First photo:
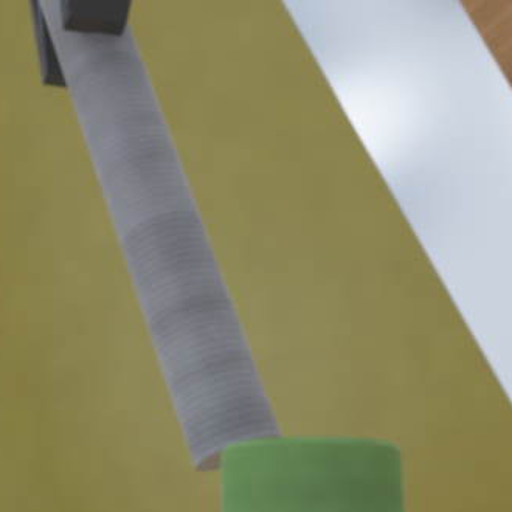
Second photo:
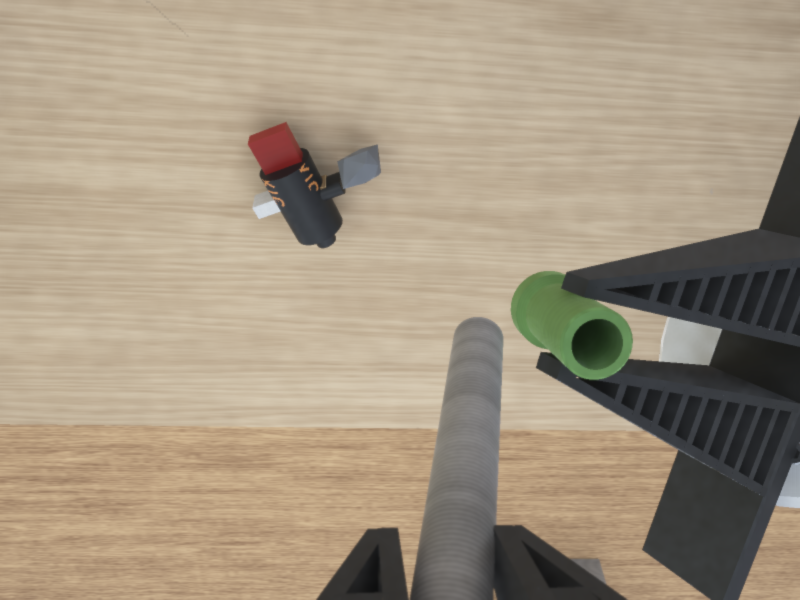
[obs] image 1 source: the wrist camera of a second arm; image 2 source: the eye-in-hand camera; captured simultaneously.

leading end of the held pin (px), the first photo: (239, 453)
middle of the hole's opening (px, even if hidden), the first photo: (310, 446)
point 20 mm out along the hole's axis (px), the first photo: (301, 162)
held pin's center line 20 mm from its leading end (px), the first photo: (164, 243)
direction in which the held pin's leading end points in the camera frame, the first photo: [0.32, 0.86, -0.40]
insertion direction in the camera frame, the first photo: [0.00, 0.95, -0.31]
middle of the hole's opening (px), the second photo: (597, 344)
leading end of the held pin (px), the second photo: (478, 338)
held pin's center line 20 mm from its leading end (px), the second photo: (470, 415)
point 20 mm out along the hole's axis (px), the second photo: (648, 382)
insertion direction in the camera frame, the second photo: [-0.06, -0.18, 0.98]
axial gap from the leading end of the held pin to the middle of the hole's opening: 1.4 mm
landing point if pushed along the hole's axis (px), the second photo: (476, 336)
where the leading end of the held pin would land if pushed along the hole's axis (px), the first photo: (239, 471)

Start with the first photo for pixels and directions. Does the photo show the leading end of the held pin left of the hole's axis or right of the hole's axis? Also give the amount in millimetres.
5.2 mm left

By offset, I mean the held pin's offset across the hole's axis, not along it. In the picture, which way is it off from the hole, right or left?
left

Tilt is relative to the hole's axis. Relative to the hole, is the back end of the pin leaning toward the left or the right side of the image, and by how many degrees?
Toward the left side, 19 degrees

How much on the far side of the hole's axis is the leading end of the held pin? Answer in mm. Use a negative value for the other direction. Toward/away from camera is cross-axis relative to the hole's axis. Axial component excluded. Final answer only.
18.5

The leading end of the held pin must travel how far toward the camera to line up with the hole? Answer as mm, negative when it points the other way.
18.5

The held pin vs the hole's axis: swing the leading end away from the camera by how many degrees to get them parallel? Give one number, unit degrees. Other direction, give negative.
6

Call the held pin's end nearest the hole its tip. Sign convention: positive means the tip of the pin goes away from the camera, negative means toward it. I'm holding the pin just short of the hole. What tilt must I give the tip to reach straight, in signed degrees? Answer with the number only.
6
